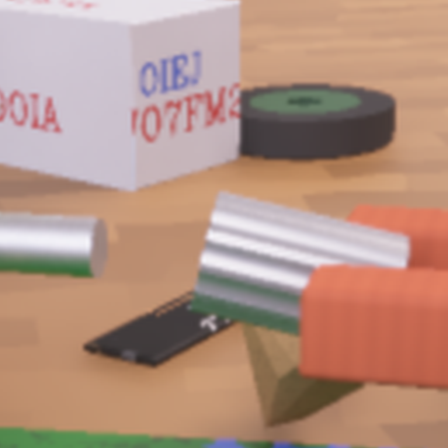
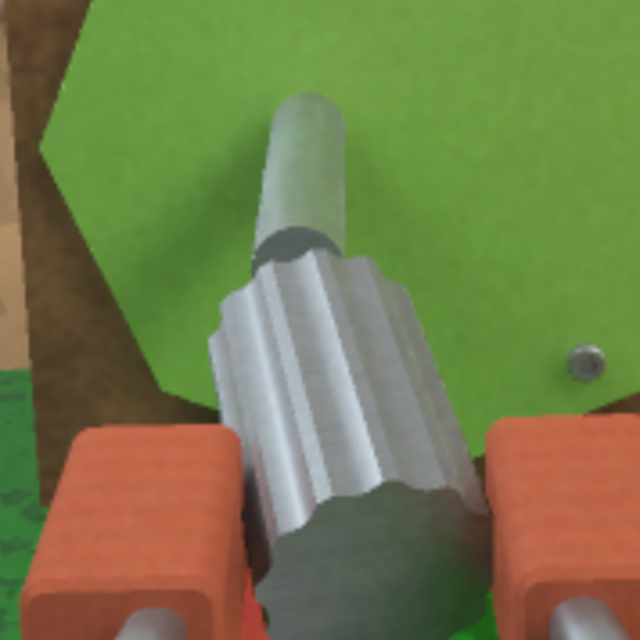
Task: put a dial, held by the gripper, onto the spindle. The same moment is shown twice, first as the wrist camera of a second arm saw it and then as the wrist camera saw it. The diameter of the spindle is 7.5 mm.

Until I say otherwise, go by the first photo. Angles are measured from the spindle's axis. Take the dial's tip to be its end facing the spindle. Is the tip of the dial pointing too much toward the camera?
Yes
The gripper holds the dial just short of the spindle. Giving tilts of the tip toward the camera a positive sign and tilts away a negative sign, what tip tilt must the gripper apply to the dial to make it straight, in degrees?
-14°
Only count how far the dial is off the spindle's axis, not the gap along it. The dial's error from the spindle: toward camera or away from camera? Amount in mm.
Away from camera, 1.3 mm.
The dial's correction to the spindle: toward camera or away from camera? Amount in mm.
Toward camera, 1.3 mm.
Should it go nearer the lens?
Yes
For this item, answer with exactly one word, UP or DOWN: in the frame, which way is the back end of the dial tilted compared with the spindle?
DOWN
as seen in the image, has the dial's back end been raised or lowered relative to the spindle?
it's been lowered.
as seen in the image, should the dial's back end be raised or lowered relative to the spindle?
it should be raised.
